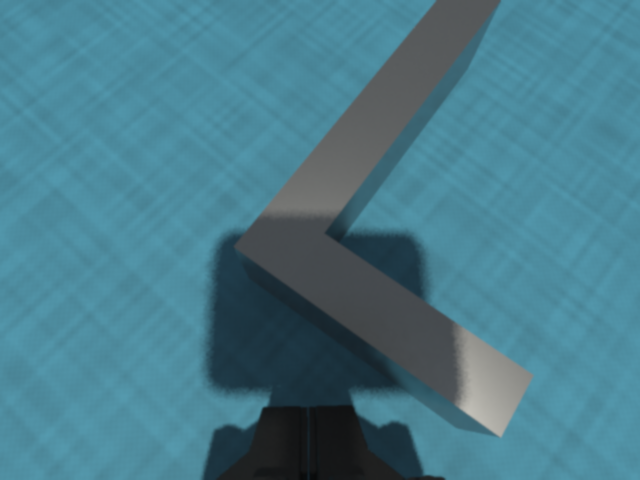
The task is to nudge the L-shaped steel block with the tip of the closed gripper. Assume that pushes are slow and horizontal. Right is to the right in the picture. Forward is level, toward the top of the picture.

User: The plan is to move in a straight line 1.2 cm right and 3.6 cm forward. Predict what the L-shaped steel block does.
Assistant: It slides along with almost no turn.

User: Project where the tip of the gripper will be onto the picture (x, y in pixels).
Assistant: [354, 278]

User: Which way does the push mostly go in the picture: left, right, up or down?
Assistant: up

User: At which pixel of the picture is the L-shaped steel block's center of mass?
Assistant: [380, 201]
